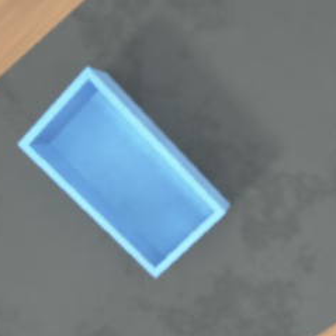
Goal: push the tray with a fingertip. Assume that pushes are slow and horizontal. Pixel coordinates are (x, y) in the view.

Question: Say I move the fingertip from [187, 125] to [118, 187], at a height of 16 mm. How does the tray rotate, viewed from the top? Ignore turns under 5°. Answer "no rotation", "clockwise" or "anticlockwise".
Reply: no rotation
